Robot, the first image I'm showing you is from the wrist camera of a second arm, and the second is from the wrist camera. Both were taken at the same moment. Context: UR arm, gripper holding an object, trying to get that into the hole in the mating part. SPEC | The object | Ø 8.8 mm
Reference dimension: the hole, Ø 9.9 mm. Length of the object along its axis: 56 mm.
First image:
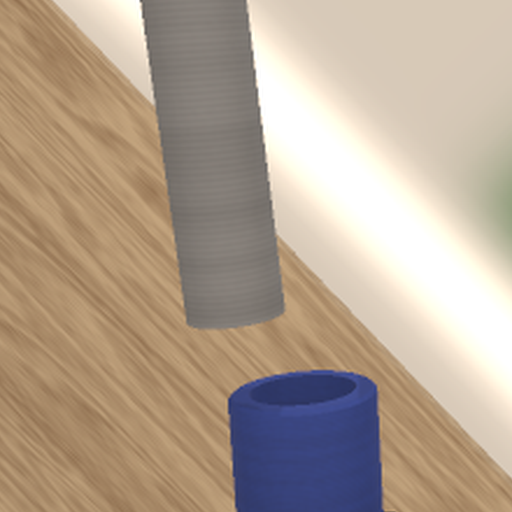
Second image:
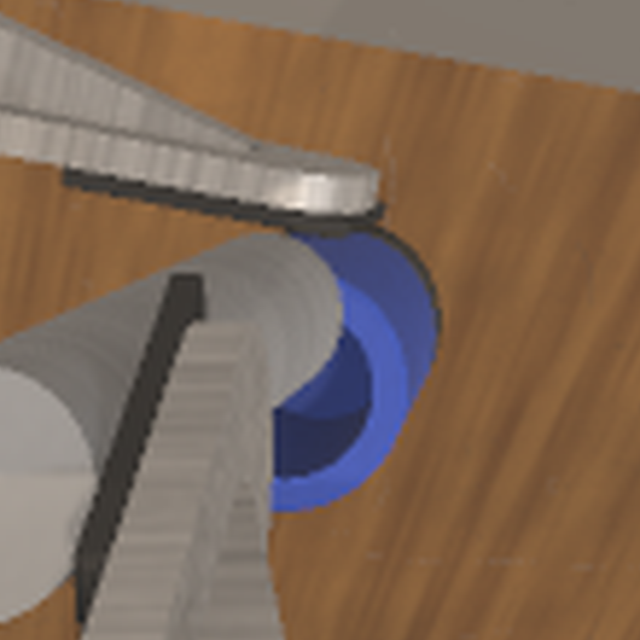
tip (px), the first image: (236, 315)
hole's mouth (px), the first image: (303, 389)
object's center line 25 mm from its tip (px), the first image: (199, 40)
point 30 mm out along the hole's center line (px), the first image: (283, 68)
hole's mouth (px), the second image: (286, 390)
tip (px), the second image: (262, 314)
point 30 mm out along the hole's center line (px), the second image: (192, 517)
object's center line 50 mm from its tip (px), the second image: (14, 466)
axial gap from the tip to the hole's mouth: 0.0076 m
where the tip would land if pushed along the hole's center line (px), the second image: (282, 292)
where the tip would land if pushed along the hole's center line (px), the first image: (242, 394)

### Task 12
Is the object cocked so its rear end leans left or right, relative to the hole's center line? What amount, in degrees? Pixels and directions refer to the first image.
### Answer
left, 3 degrees

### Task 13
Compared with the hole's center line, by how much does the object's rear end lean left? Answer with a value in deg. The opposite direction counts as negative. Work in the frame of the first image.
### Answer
3

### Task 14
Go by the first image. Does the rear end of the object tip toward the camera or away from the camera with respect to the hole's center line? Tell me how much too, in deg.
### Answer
toward, 1 degree

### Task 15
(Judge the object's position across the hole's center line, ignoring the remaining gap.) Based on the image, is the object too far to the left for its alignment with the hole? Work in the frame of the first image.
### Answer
Yes
